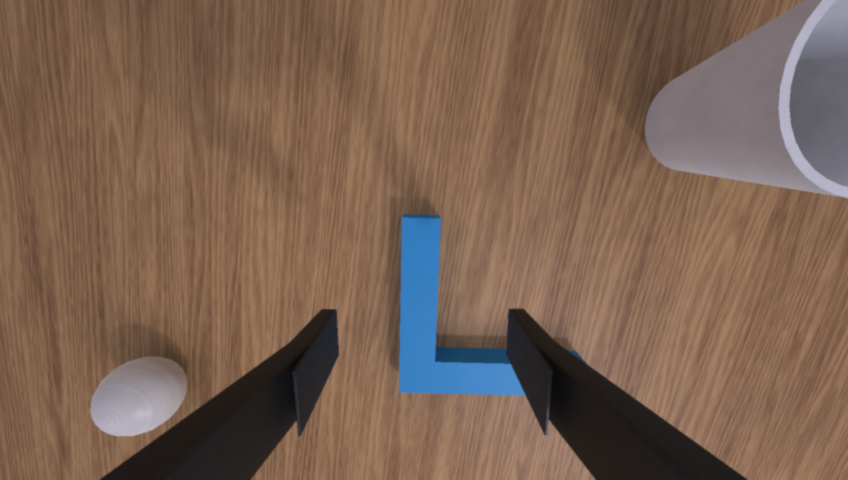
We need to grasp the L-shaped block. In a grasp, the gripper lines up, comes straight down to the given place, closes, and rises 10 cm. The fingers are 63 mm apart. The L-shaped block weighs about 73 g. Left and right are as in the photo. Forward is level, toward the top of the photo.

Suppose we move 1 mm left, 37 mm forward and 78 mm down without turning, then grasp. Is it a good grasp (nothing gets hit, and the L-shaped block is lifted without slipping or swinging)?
Yes.

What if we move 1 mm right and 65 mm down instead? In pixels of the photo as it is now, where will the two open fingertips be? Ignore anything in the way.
[369, 277] and [478, 277]

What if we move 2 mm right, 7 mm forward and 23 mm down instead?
[355, 291] and [498, 291]

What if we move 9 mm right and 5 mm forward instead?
[361, 320] and [531, 319]

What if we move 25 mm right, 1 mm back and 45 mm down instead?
[410, 292] and [533, 292]

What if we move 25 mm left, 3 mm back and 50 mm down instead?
[315, 291] and [434, 291]

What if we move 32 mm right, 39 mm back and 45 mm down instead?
[423, 358] and [540, 357]
